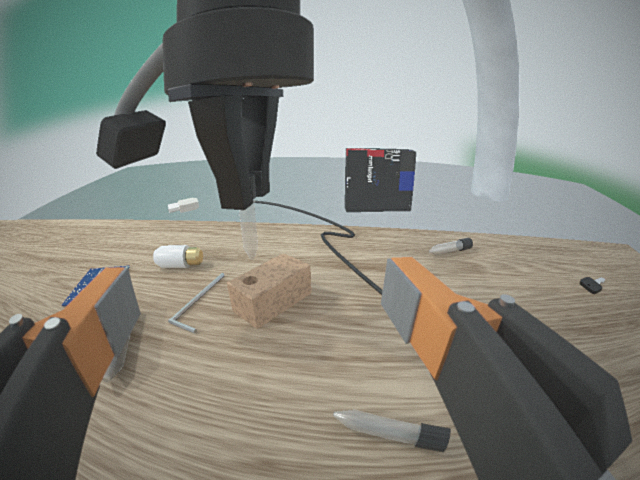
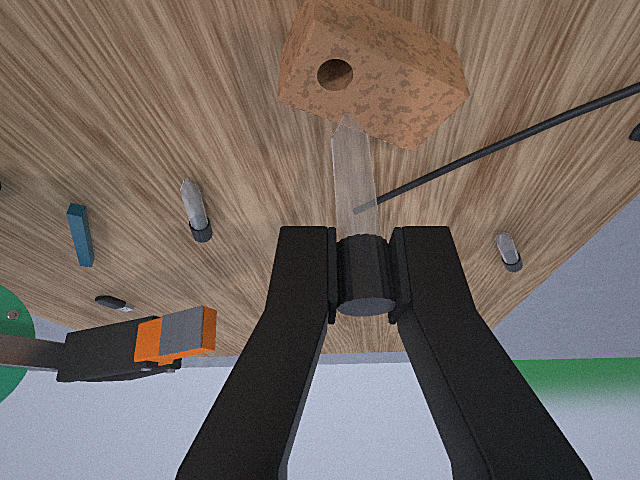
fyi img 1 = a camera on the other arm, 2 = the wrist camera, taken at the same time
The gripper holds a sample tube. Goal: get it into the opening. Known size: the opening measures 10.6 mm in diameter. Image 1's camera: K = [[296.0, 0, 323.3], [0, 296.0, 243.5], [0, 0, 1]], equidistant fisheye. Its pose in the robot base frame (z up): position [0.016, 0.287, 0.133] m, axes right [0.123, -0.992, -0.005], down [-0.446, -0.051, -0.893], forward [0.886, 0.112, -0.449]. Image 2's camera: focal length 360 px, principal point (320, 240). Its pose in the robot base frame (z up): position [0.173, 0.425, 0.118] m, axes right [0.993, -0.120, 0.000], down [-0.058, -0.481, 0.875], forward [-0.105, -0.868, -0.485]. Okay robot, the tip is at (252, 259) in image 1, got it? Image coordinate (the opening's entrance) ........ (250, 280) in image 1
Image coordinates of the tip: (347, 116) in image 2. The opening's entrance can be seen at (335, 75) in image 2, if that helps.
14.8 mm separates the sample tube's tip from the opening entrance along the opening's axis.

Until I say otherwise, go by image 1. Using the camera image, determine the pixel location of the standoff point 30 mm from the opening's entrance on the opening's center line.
(244, 239)
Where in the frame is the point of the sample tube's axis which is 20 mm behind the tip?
(249, 230)
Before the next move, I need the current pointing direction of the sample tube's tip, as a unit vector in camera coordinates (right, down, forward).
[0.00, 0.91, 0.42]
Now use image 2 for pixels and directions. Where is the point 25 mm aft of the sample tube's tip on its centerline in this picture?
(354, 189)
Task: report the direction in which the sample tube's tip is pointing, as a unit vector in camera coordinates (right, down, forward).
[-0.04, -0.87, 0.48]
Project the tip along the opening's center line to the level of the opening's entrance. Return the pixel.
(345, 81)
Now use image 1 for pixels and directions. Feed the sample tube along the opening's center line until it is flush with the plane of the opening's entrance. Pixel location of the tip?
(254, 278)
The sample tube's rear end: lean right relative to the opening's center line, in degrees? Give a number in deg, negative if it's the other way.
1
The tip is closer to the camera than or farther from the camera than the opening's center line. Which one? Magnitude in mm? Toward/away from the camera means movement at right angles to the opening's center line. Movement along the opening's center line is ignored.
2 mm farther
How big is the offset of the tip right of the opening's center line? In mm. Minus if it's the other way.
3
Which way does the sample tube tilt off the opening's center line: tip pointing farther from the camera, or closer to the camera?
closer
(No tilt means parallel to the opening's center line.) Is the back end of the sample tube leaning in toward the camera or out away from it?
away
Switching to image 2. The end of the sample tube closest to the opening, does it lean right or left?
It leans left.
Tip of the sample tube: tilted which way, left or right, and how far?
2° to the left
